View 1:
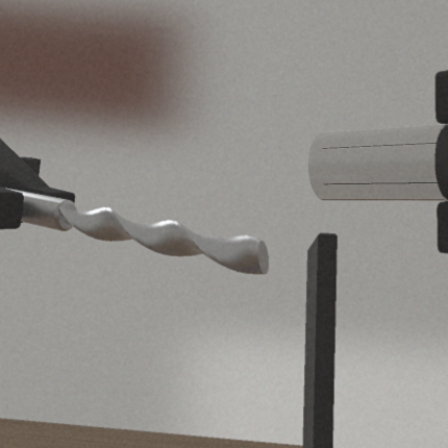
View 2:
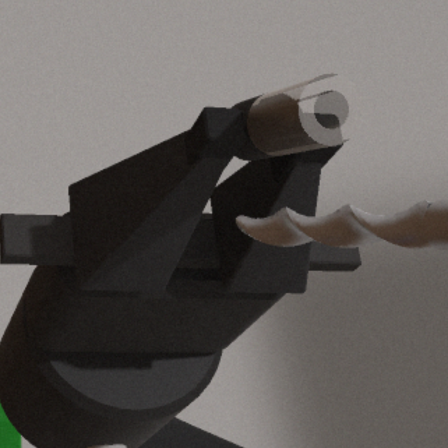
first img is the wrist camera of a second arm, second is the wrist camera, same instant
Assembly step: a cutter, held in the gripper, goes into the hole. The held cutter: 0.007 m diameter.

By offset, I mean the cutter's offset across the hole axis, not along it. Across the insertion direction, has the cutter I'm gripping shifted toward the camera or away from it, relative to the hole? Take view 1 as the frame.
It has shifted toward the camera.
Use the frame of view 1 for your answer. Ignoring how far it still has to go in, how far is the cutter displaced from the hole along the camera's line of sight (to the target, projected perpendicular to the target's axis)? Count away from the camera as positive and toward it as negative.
-21.8 mm
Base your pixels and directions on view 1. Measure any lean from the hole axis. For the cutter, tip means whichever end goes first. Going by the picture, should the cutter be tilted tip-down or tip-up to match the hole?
tip-up
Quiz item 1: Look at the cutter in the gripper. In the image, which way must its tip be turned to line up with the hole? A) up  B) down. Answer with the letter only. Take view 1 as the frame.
A
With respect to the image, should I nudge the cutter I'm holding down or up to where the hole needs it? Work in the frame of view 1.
up
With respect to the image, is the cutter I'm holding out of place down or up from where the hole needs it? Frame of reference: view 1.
down
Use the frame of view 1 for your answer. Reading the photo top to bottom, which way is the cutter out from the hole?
Toward the bottom
